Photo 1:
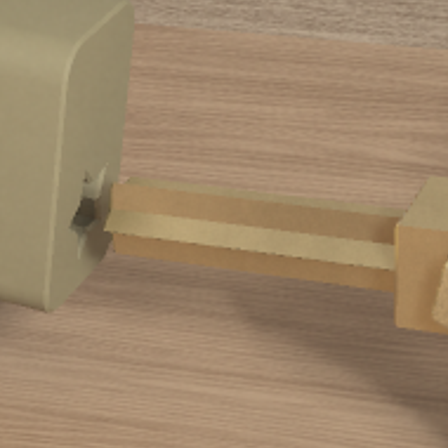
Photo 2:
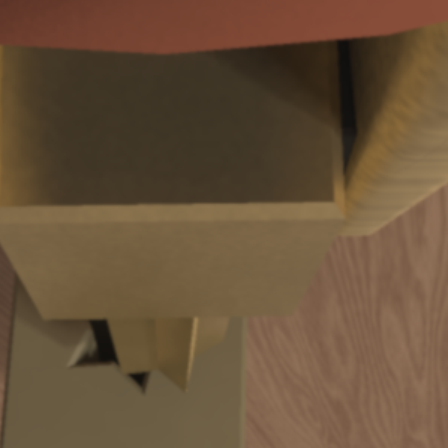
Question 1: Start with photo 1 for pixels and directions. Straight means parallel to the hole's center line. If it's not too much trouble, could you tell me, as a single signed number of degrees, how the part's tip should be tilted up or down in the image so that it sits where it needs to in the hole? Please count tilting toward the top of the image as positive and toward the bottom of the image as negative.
+5°
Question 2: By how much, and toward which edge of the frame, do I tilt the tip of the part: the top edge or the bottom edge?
5° toward the top edge
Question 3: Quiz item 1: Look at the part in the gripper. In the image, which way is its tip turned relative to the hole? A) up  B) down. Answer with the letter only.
B
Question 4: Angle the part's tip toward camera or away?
toward
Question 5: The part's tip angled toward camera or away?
away
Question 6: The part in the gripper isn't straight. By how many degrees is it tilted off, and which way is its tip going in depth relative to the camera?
3°, tip away from the camera
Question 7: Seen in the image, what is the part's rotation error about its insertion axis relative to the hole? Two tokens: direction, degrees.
anticlockwise 3
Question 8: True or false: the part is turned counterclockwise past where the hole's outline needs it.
True
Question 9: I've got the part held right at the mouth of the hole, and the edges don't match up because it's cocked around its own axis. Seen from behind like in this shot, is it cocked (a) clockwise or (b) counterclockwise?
b
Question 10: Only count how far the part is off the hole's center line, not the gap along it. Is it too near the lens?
Yes
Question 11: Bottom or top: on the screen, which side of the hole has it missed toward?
top
